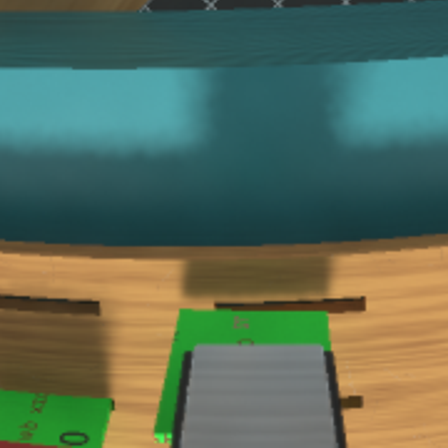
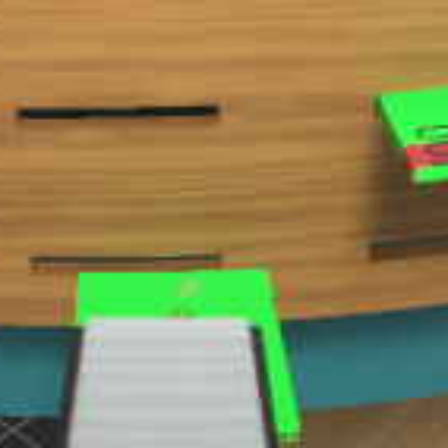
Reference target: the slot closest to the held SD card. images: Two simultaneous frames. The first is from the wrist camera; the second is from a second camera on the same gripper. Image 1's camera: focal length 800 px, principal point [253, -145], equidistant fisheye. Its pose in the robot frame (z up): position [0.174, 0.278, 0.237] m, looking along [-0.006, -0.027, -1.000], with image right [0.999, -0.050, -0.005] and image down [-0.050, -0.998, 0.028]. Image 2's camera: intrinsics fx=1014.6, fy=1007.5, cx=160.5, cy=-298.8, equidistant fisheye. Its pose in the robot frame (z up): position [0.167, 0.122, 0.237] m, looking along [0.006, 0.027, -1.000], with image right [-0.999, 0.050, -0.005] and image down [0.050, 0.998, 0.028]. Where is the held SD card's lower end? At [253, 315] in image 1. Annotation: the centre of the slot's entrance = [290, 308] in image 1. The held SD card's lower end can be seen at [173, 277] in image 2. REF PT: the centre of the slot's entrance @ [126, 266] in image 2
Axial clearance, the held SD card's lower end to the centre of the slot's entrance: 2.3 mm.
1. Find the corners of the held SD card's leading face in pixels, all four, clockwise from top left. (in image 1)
[179, 308], [327, 310], [326, 320], [180, 318]
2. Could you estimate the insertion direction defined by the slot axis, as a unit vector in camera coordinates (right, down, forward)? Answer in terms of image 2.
[0.00, -0.03, 1.00]
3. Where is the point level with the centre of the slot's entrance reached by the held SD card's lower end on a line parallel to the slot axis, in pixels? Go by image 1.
[253, 307]
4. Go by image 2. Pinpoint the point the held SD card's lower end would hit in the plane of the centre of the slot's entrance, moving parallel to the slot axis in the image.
[173, 268]
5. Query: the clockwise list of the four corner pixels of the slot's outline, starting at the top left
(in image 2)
[29, 257], [222, 254], [222, 273], [31, 276]
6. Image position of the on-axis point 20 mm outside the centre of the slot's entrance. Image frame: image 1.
[295, 380]
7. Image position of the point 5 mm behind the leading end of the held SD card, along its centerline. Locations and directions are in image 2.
[174, 299]
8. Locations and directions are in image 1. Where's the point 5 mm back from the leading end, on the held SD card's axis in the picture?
[252, 332]
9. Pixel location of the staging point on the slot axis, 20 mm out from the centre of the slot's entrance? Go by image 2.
[120, 357]
